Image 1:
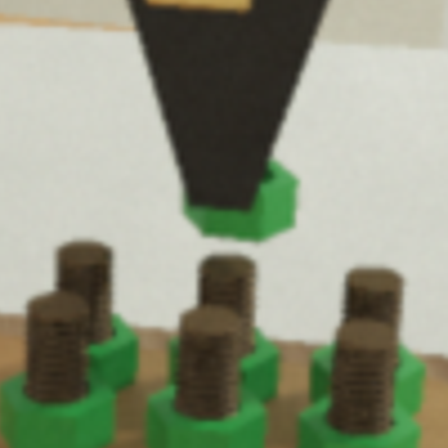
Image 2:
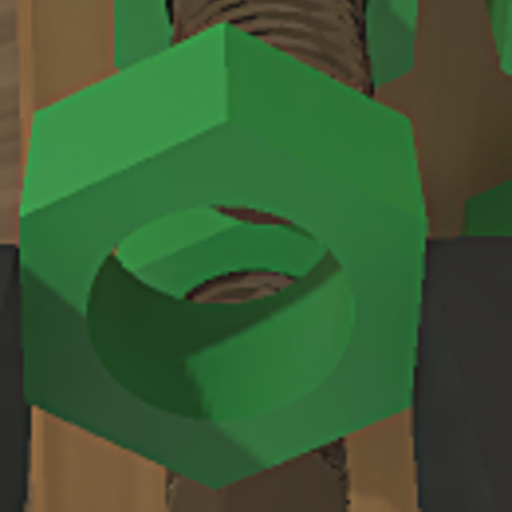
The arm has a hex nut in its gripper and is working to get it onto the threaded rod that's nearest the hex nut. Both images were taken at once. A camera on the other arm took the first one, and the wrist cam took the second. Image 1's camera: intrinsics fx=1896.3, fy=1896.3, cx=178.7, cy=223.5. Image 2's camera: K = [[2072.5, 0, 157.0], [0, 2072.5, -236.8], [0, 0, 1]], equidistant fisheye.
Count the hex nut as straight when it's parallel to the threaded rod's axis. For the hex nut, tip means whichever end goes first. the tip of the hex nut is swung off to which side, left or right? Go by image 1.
left
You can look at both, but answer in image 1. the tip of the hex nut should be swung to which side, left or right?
right
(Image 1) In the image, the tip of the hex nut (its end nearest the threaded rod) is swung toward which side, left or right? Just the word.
left
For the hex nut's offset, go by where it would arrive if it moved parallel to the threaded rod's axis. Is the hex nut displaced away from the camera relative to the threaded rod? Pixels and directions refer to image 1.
Yes
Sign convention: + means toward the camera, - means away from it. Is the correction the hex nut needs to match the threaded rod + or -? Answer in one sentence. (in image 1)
The correction is +.
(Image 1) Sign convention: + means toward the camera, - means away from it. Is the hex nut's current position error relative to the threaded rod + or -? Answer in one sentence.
The error is -.
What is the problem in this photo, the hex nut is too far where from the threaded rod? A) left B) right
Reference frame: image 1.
B
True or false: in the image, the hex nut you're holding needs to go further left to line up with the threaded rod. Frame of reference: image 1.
True
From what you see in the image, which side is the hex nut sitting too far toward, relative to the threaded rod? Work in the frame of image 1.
The right
